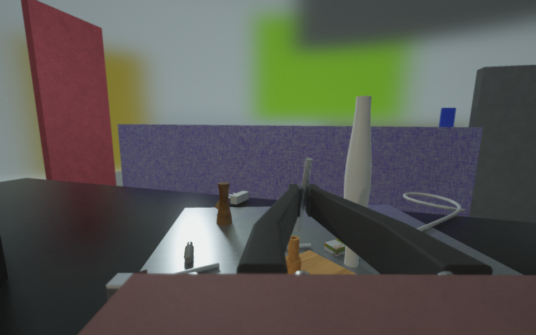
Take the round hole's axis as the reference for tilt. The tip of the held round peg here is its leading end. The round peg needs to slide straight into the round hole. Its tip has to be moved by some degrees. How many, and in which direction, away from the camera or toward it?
9 degrees, toward the camera.
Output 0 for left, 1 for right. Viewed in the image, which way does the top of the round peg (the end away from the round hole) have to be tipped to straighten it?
0
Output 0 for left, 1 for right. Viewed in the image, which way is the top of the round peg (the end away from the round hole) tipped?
1
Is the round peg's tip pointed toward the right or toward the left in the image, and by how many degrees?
Toward the left, 6°
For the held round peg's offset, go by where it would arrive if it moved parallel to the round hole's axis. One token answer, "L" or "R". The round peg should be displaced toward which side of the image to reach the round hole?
L
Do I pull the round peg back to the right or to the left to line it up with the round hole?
left
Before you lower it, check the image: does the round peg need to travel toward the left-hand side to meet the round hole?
Yes
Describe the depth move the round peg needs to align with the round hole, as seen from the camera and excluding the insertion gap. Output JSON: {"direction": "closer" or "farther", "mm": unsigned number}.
{"direction": "farther", "mm": 19.8}
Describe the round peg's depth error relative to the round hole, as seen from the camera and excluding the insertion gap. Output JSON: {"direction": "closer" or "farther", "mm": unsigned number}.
{"direction": "closer", "mm": 19.8}
